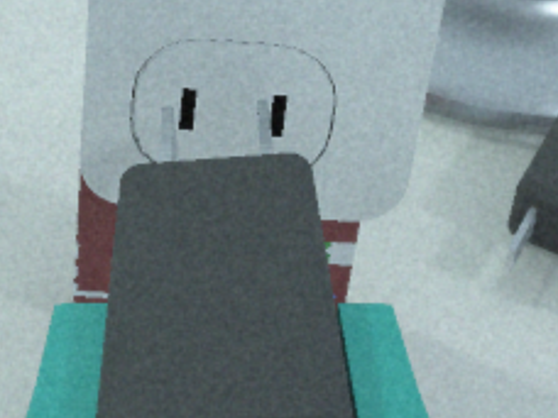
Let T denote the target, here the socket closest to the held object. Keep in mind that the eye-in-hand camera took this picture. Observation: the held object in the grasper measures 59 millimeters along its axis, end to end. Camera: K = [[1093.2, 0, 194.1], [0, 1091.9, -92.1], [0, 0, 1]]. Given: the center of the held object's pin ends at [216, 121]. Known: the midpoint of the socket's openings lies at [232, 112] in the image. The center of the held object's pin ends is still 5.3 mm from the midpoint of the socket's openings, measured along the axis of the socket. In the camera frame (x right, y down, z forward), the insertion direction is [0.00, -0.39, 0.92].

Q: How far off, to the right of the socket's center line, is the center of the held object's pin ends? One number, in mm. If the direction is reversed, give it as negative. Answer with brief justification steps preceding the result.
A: Leading end at [216, 121], socket at [232, 112]
Gap along the axis ≈ 5.3 mm
Pushed straight in, it lands at [215, 99]
Its miss has a component of 16.4 px to the left
Scale that way ≈ 7.14 px/mm
Offset = 16.4 / 7.14 = 2.3 mm
Answer: -2.3
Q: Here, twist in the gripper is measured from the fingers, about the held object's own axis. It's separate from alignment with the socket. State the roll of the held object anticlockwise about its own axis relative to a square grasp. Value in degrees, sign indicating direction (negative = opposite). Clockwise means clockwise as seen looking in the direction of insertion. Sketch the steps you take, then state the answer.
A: Across its leading end, its midline runs from [164, 125] to [268, 117]
Square in the fingers, that would run from [163, 121] to [268, 121]
So it's rolled about 5° anticlockwise
Answer: 5
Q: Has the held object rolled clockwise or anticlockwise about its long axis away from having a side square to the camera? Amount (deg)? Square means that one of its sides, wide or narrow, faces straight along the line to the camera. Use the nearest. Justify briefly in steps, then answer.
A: Across its leading end, its midline runs from [164, 125] to [268, 117]
Square to the camera, that would run from [164, 122] to [268, 119]
So it's rolled about 3° anticlockwise
Answer: Anticlockwise, 3°
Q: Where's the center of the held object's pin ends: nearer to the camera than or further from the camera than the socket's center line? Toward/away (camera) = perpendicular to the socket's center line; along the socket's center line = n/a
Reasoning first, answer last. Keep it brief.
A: Leading end at [216, 121], socket at [232, 112]
Gap along the axis ≈ 5.3 mm
Pushed straight in, it lands at [215, 99]
Its miss has a component of 13.8 px nearer to the camera
Scale that way ≈ 6.06 px/mm
Offset = 13.8 / 6.06 = 2.3 mm
Answer: Nearer
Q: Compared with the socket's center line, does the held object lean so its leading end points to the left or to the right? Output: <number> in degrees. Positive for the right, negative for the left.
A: 0
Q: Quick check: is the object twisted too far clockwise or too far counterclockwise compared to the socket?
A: counterclockwise
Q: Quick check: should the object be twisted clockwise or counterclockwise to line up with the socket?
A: clockwise
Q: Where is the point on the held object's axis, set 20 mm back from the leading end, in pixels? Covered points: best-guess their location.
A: [219, 216]
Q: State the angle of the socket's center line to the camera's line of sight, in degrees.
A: 34°
